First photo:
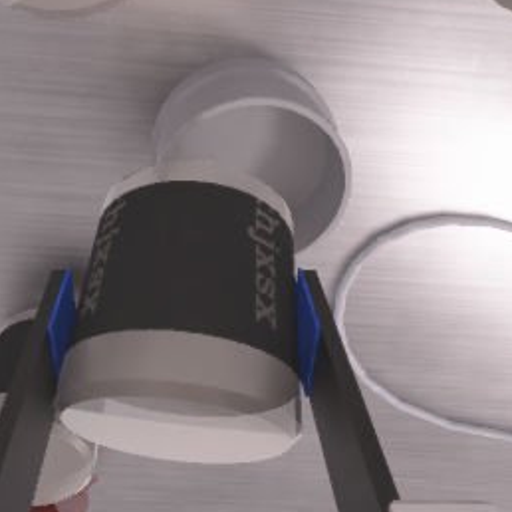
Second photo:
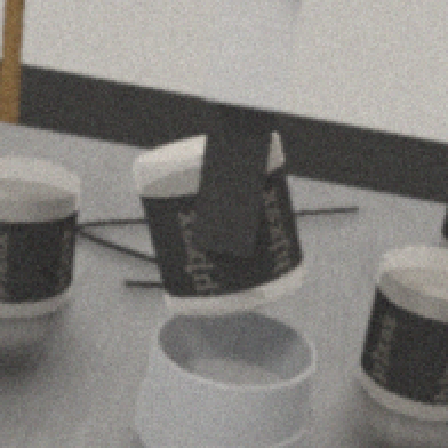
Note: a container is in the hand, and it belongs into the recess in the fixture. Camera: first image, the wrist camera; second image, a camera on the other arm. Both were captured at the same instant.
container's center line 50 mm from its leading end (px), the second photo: (204, 147)
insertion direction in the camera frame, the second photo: [-0.18, 0.93, 0.34]
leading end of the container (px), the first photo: (196, 218)
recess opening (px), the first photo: (252, 192)
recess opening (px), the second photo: (236, 343)
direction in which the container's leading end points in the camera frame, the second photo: [0.19, 0.95, 0.25]

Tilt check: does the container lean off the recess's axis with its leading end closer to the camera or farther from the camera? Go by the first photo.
closer

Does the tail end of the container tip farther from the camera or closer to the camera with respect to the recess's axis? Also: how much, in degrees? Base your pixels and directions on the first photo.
farther, 20°
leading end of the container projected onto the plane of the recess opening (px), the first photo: (196, 197)
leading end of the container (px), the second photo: (238, 292)
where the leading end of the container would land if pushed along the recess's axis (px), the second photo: (233, 321)

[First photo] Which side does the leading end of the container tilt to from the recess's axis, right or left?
right
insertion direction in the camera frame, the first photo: [0.00, -0.48, 0.88]
